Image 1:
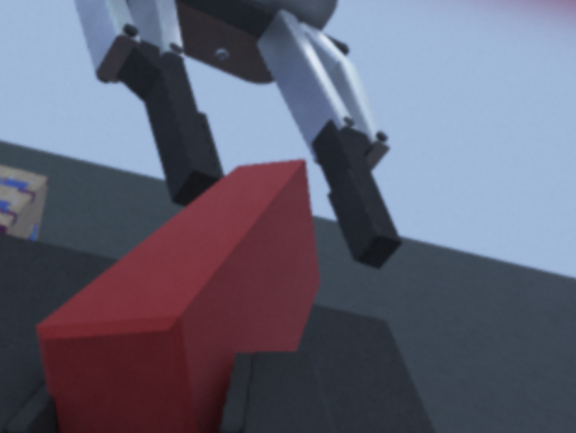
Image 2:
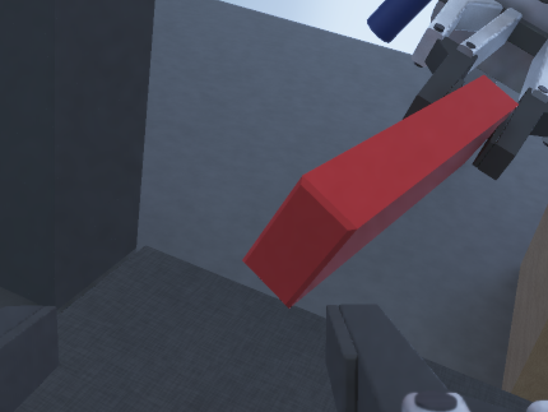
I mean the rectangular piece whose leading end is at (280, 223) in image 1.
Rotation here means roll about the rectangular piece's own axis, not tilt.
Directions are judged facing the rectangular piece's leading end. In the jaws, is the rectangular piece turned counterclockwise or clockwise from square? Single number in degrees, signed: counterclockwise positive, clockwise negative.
-7
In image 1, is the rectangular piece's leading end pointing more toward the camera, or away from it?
Away
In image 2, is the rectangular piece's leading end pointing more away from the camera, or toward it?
Toward
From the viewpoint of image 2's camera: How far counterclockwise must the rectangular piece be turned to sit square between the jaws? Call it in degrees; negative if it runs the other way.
+7
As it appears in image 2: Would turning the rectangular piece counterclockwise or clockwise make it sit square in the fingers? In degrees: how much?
7 deg counterclockwise
